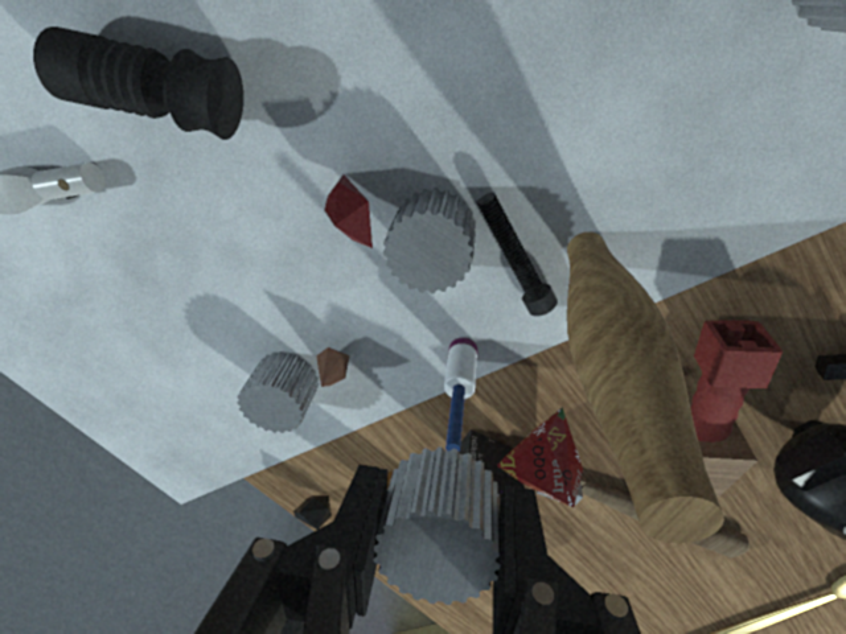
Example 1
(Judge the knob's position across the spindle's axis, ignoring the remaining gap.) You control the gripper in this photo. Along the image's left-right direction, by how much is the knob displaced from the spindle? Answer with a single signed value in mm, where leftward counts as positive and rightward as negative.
+1.3 mm
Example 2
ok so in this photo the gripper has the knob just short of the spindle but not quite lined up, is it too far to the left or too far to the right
too far to the left
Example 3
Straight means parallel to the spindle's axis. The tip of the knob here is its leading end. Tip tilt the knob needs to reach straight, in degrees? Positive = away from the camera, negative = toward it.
-11°
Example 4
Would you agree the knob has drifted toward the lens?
Yes
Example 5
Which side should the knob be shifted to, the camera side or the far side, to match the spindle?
The far side, 11.5 mm.
